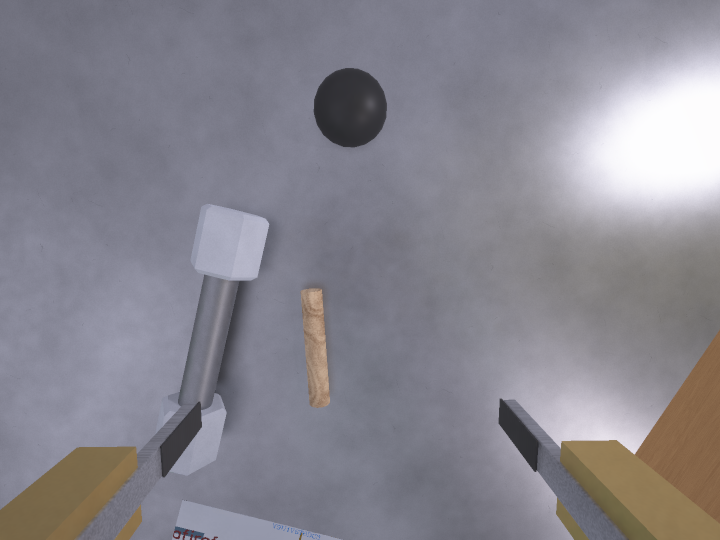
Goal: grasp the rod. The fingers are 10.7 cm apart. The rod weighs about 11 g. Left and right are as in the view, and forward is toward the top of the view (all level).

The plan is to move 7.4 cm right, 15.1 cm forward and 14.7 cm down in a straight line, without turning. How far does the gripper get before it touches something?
About 20.6 cm
